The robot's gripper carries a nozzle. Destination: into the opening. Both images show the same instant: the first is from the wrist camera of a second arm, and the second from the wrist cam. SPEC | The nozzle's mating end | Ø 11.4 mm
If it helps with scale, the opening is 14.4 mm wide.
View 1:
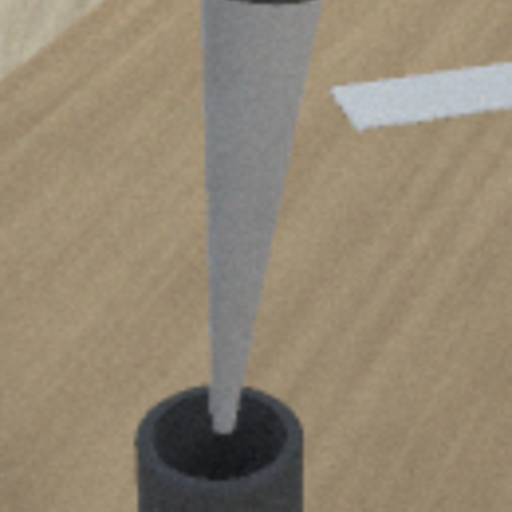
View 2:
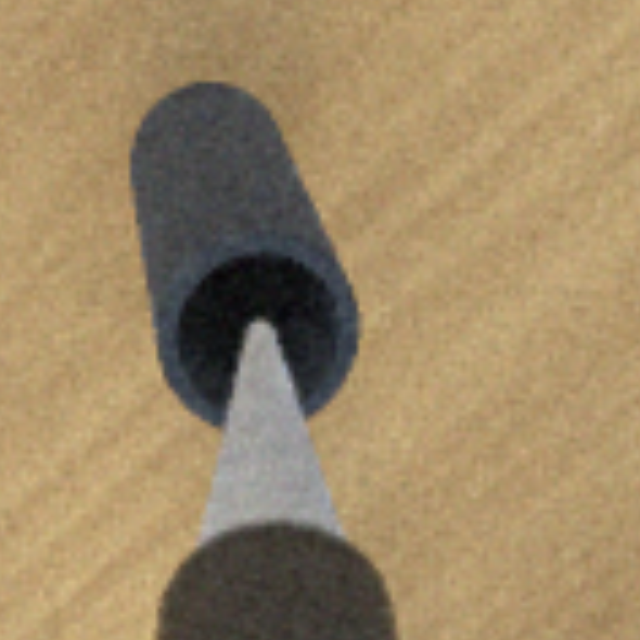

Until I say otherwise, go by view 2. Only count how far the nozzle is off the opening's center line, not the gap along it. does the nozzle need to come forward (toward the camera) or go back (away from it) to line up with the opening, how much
back, 1 mm
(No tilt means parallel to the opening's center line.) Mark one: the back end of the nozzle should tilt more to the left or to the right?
right
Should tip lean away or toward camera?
toward
